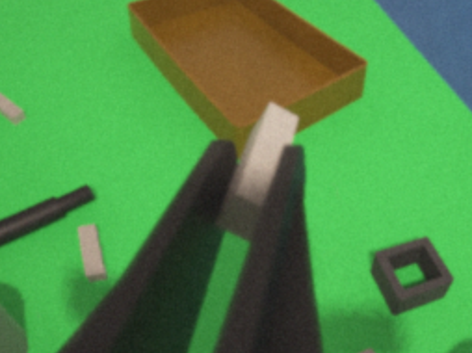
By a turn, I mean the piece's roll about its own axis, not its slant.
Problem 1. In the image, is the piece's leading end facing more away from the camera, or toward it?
Away
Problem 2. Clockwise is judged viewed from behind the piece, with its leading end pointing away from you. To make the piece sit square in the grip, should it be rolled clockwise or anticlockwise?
Anticlockwise
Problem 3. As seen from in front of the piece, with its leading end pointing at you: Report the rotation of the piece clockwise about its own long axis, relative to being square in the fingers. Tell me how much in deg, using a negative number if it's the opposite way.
-32
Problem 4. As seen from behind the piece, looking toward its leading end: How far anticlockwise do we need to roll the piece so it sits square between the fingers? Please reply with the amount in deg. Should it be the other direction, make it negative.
32
